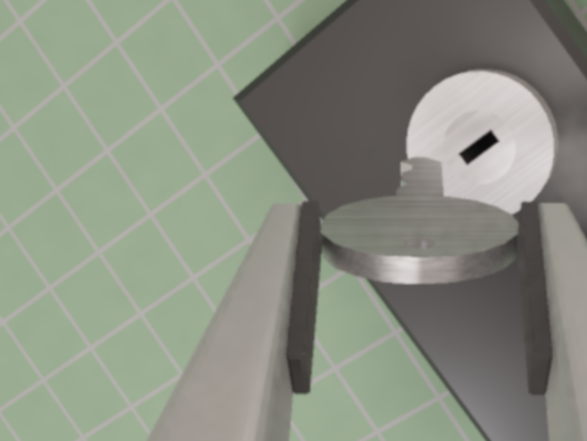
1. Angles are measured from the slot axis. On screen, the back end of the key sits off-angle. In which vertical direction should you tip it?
Up

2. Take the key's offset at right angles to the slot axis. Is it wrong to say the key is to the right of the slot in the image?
Yes

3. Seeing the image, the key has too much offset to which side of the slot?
The left

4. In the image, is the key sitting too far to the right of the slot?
No

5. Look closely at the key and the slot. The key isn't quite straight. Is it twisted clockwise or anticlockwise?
clockwise

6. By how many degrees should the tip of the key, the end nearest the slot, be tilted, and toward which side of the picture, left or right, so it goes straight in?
15° to the right

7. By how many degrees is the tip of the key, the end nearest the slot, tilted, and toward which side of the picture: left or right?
15° to the left
